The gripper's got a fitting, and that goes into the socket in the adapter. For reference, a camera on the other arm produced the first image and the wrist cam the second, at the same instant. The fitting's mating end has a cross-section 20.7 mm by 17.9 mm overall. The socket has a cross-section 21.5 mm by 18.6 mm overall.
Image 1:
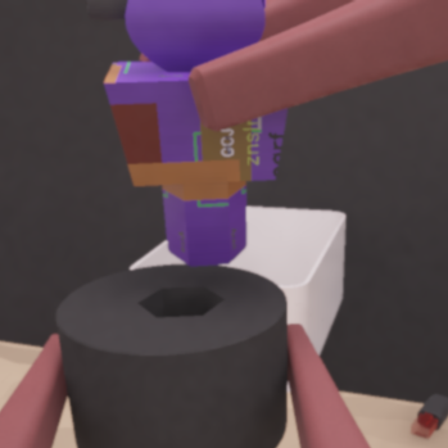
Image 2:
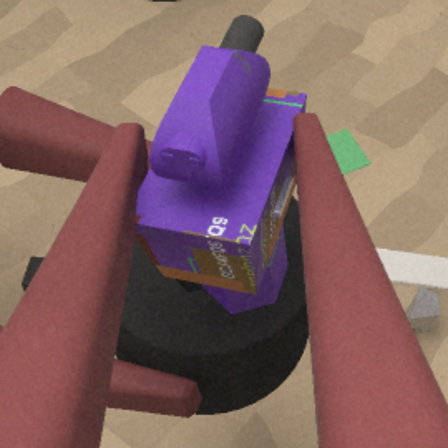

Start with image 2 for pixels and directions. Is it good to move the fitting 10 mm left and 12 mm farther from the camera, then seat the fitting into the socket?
No. Swing the fitting's top 6° right and 3° closer to the camera, pivoting on its bottom. Turn it 3° clockwise, as seen from its top. Then make that move, and slide it straight in.
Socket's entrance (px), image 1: (181,301)
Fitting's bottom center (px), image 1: (208,250)
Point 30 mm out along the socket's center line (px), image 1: (172,179)
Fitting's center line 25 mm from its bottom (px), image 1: (202,156)
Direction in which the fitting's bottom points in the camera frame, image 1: [0.01, 0.86, 0.51]
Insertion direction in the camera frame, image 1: [0.02, 0.92, 0.40]
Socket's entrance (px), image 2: (204,256)
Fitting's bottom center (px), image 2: (246,278)
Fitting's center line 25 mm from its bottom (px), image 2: (233,214)
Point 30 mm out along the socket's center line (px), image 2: (200,184)
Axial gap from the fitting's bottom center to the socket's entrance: 8 mm
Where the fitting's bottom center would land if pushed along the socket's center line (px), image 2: (246,295)
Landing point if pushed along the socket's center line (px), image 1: (209,280)
